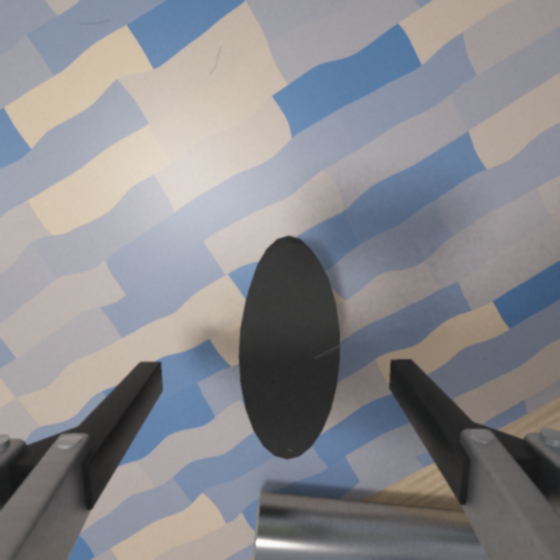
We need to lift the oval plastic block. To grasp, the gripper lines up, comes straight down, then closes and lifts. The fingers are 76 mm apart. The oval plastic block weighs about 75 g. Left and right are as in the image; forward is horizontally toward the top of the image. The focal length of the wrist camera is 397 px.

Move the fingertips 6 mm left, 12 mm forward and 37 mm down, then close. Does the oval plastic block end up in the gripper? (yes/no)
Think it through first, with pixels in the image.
Open fingertips: [171, 312] and [353, 311]
Their height above the table: 14 mm
Way in: clear.
The fingers overlap it by 17 mm from their tips.
Width at the pads: 37 mm
Once gripped, the pads press on it head-on.
Weight: about 75 g
Center of mass: [288, 343], 13 mm horizontally from the middle of where it's gripped
The pads can hold that.
Answer: yes
